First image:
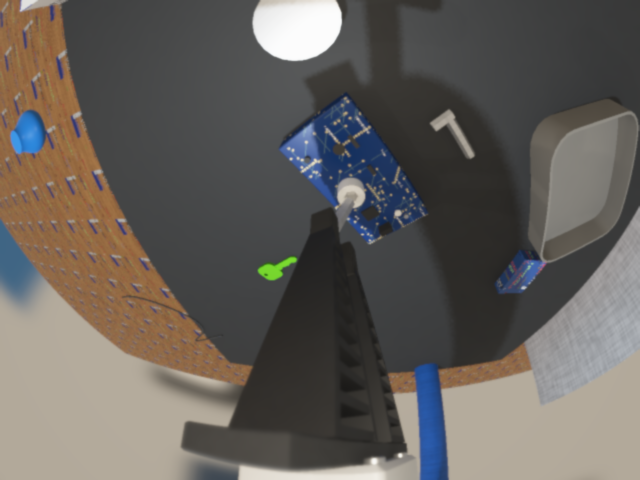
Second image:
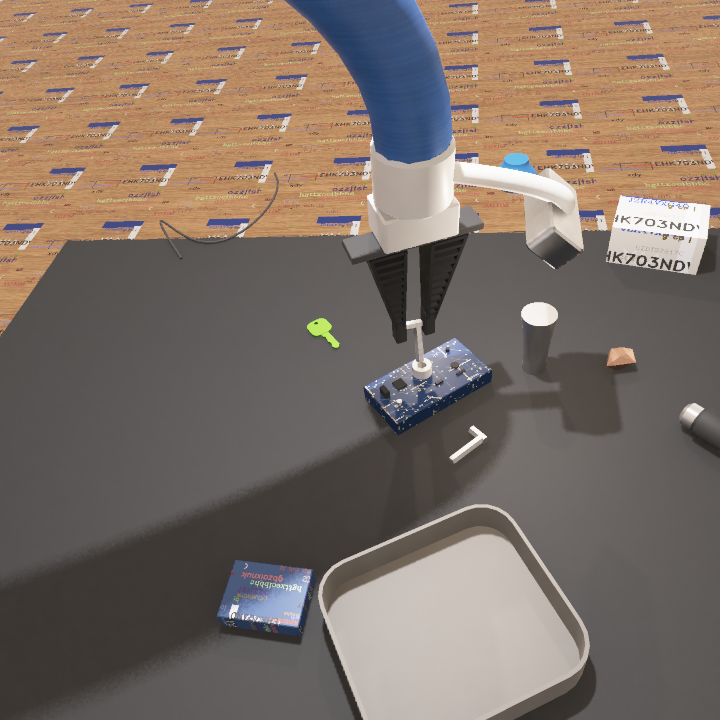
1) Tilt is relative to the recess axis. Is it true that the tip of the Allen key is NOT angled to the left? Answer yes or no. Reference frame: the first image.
yes

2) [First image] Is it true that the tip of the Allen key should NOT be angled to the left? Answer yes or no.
no

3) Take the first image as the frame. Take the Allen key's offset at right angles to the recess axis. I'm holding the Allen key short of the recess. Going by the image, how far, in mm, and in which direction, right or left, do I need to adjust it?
1.3 mm, right

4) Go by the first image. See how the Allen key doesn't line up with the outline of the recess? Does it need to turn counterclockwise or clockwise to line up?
counterclockwise

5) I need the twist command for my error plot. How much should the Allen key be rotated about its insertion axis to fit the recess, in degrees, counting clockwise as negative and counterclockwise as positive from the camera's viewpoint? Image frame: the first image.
14°
